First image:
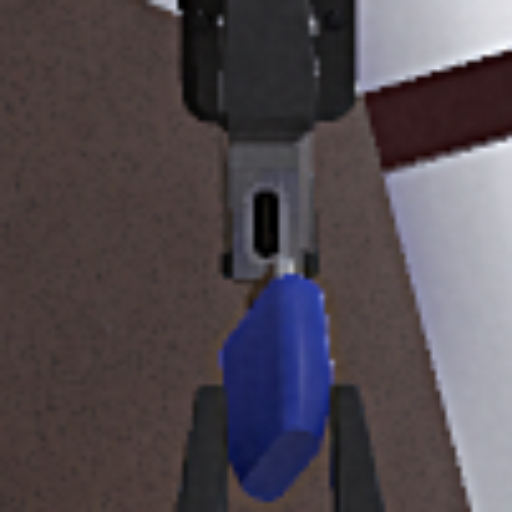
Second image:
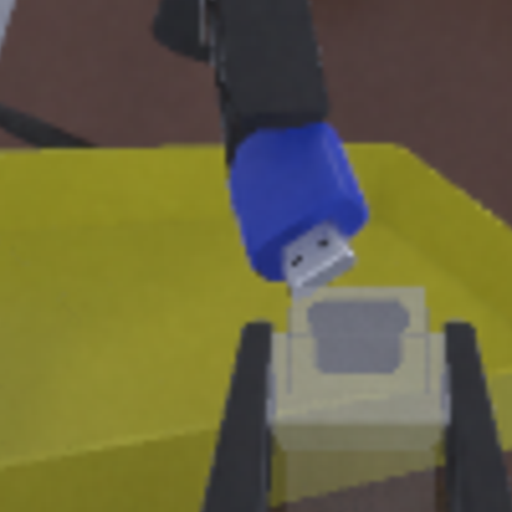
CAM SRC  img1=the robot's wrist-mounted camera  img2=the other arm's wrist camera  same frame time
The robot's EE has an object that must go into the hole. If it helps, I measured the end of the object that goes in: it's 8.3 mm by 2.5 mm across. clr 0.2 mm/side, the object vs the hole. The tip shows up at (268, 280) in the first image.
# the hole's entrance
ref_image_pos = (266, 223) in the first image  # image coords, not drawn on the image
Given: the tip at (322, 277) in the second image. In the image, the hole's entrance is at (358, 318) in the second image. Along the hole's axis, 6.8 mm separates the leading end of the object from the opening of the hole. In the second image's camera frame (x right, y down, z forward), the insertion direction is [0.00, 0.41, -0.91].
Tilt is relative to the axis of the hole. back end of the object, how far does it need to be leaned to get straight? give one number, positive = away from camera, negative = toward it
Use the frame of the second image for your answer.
+2°
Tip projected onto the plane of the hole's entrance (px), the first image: (268, 254)
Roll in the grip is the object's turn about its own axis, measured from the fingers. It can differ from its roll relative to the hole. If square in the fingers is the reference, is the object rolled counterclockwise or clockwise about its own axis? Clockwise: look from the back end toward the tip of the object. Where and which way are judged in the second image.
Clockwise
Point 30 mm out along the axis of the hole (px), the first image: (267, 350)
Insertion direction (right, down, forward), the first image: [0.02, -0.29, 0.96]
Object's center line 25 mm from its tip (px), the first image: (279, 441)
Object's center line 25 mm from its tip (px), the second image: (280, 152)
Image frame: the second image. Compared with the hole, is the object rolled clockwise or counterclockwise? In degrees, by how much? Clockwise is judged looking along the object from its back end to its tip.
Clockwise, 32°
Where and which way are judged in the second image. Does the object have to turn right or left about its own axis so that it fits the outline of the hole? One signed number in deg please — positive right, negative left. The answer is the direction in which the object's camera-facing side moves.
32
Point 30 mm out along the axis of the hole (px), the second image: (358, 164)
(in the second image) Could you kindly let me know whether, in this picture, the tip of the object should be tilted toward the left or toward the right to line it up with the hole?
The tip should be tilted toward the left.
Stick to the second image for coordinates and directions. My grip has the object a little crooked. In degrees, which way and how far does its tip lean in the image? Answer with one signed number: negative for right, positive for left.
-13°
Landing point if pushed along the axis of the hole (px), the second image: (321, 316)
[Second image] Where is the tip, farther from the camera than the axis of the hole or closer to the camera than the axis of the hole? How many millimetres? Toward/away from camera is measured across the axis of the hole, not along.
0 mm
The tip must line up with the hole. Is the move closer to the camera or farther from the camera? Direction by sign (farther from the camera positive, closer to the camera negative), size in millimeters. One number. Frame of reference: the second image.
0
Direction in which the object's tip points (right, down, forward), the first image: [-0.02, -0.50, 0.87]
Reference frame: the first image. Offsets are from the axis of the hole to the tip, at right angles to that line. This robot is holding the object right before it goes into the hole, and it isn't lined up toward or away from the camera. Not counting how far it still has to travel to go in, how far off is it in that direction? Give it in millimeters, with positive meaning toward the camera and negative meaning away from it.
-4 mm
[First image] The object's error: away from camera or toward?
Away from the camera.
